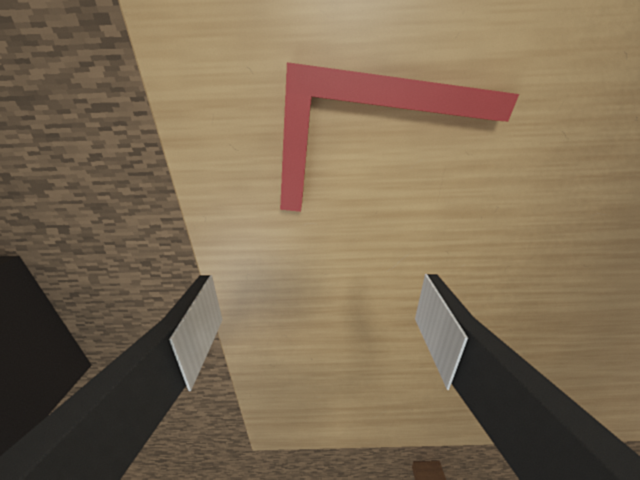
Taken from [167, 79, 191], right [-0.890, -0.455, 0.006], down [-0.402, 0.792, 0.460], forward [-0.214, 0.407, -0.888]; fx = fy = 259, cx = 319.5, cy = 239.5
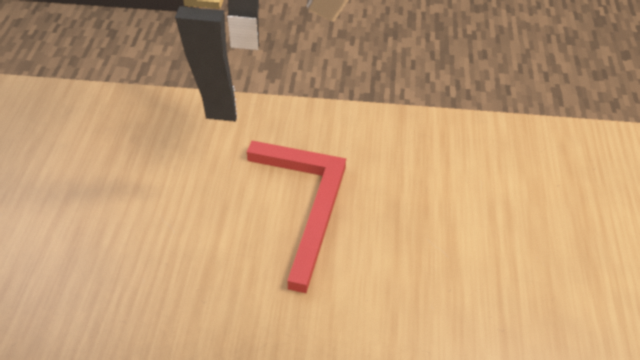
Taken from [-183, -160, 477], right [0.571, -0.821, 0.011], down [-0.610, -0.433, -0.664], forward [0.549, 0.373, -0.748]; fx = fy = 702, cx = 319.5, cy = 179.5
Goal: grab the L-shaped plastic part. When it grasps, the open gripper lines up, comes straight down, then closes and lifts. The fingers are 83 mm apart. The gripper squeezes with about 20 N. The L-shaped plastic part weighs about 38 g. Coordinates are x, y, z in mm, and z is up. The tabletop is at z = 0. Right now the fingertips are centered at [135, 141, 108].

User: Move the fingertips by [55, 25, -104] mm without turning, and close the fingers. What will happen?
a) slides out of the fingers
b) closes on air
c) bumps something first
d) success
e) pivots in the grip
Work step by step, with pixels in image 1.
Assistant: Open fingertips: [184, 205] and [293, 205]
Their height above the table: 3 mm
Way in: a finger hits the L-shaped plastic part at [292, 194].
Answer: c

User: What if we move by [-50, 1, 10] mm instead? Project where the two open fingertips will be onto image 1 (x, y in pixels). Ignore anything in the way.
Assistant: [325, 357] and [521, 356]

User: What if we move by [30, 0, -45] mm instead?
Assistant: [192, 224] and [346, 223]
